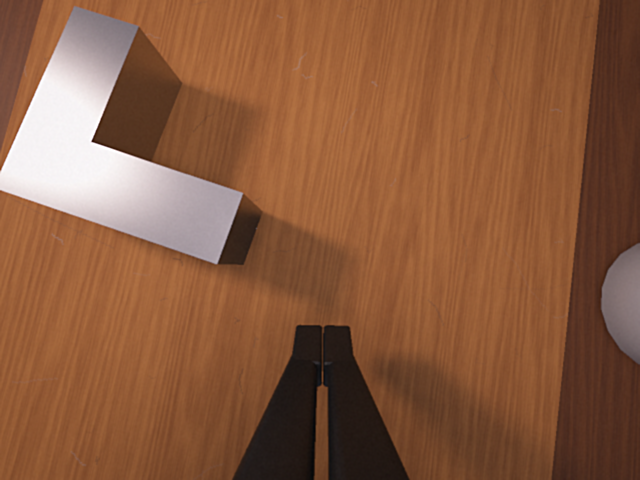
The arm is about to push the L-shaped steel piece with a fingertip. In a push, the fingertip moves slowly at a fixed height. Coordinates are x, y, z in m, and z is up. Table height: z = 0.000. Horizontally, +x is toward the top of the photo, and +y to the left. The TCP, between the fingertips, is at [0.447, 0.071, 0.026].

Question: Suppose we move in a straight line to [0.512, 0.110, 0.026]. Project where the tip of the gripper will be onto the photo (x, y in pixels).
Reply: [223, 165]

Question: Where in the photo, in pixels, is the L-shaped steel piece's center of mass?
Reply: [135, 163]

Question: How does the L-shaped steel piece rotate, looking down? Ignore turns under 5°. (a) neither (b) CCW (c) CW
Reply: b

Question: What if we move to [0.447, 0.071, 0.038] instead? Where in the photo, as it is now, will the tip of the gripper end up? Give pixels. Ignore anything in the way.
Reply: [322, 343]

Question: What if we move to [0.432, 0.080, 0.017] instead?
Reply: [301, 368]

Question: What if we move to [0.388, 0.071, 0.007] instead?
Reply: [323, 470]

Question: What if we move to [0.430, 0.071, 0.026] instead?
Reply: [322, 382]

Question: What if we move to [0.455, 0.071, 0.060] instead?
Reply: [322, 334]
